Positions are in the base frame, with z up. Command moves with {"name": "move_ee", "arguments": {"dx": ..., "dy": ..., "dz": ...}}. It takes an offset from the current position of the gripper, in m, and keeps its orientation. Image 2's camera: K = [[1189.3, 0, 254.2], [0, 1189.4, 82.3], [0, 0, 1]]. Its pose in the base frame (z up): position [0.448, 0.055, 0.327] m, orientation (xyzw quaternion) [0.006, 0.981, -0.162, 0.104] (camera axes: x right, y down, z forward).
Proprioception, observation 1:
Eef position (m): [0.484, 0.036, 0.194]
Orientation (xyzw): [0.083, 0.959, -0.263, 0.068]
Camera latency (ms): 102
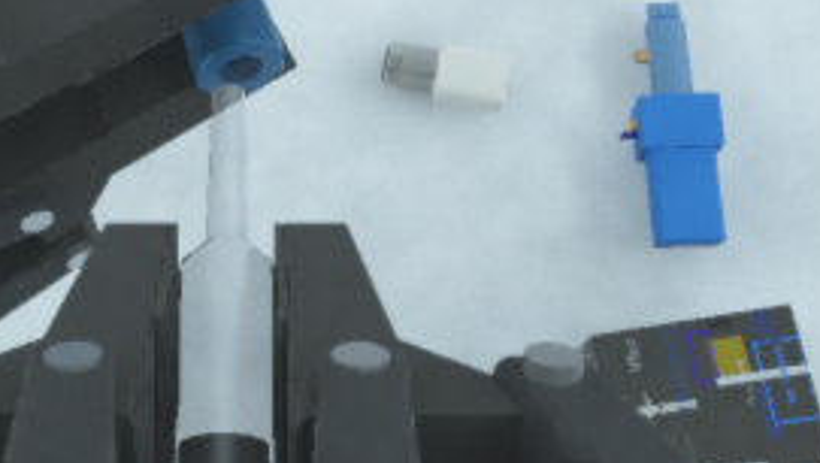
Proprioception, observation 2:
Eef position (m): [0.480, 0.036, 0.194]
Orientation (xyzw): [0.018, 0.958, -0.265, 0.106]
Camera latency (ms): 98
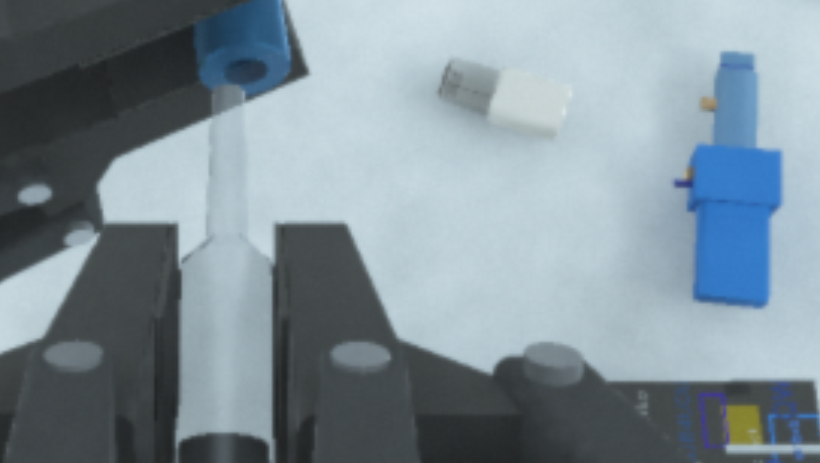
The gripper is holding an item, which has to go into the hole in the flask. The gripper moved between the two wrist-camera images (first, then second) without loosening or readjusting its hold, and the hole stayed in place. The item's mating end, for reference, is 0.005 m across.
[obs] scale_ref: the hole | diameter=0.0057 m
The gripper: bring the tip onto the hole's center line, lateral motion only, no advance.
{"name": "move_ee", "arguments": {"dx": -0.002, "dy": 0.000, "dz": -0.001}}
